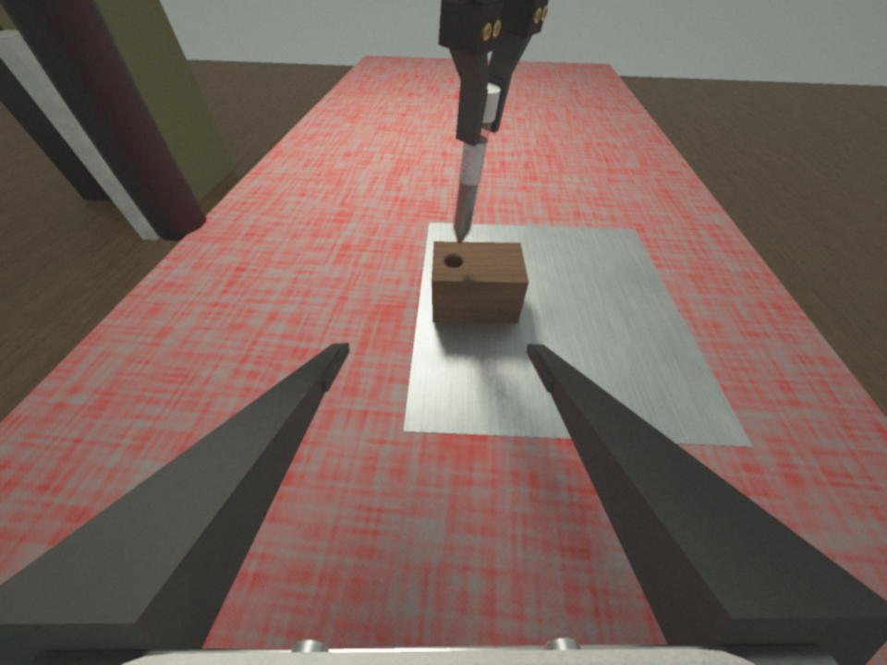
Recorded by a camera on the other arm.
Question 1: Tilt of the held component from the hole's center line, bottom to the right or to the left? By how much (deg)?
5 deg left
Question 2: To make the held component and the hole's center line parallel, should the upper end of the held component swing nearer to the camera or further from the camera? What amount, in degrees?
1 deg further
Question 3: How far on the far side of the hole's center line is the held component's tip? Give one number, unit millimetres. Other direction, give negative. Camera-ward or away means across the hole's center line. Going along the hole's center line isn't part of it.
-2.9
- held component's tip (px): [459, 242]
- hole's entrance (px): [453, 260]
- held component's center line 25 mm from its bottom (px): [464, 213]
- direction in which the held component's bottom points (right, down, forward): [-0.09, 0.62, 0.78]
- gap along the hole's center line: 19.5 mm
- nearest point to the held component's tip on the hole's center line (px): [454, 240]
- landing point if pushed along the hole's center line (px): [458, 263]
